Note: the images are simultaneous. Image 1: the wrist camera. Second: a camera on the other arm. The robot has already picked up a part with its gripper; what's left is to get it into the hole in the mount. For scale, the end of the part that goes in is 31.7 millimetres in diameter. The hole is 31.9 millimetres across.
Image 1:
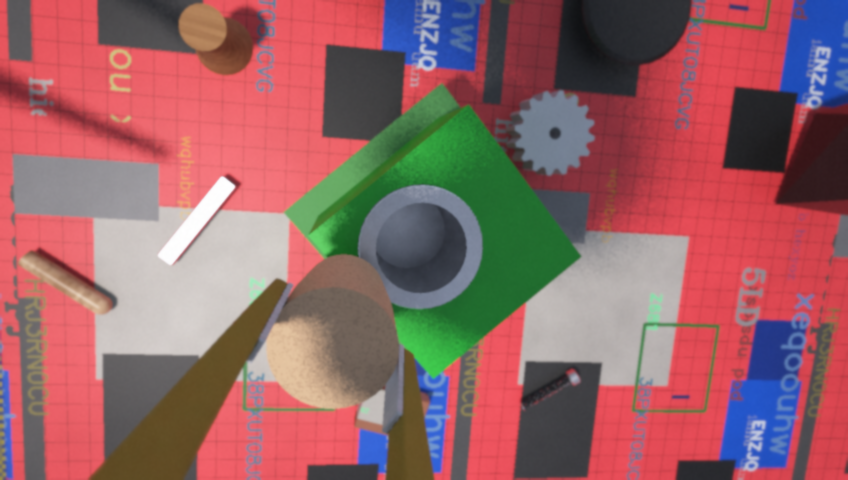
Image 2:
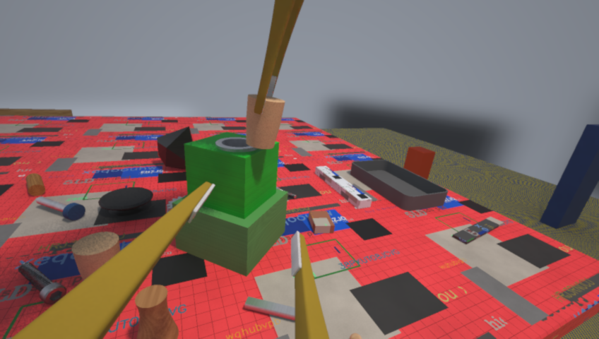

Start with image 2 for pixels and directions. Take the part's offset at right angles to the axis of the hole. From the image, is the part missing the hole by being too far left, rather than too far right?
No
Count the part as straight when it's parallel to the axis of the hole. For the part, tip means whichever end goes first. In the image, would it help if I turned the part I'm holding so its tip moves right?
Yes
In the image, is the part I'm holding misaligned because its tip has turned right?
No
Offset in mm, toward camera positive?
20.9 mm
